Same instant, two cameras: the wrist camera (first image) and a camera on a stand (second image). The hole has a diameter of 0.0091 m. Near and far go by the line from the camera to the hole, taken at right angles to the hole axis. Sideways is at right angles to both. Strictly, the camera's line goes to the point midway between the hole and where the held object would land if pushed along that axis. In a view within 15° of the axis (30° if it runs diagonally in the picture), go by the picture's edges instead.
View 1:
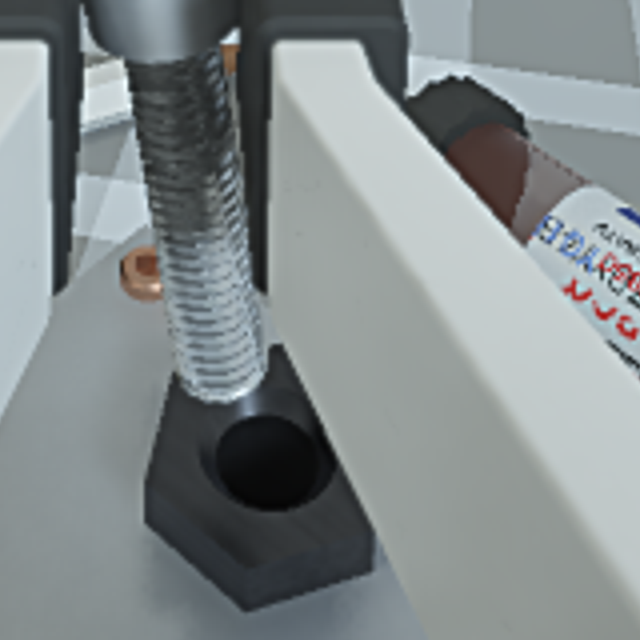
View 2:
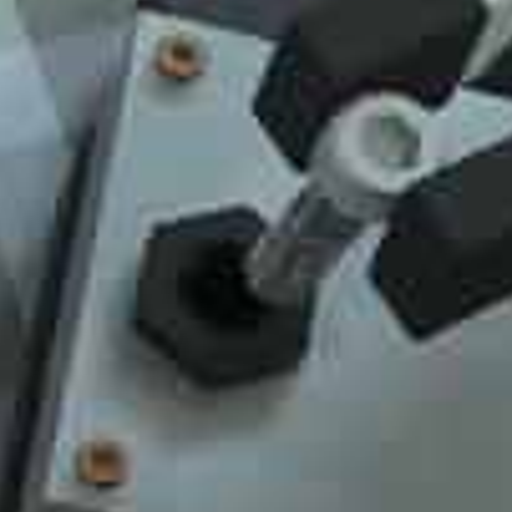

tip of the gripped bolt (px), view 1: (222, 363)
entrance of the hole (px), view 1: (267, 445)
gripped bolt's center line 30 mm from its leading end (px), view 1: (173, 58)
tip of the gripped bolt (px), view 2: (279, 272)
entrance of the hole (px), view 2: (229, 288)
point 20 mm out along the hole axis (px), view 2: (264, 209)
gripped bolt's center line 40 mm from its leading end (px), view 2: (385, 148)
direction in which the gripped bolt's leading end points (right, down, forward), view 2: [-0.07, 0.43, 0.90]
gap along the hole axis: 10 mm
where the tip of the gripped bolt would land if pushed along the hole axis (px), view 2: (261, 312)
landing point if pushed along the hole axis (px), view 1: (220, 462)
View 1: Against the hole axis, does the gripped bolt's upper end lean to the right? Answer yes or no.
no
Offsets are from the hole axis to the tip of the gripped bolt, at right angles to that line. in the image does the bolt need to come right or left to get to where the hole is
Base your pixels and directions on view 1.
right
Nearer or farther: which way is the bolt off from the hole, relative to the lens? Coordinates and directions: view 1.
Nearer
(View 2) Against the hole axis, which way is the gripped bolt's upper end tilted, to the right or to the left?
right
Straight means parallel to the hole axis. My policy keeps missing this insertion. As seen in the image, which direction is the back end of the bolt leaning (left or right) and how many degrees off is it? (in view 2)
Right, 7 degrees
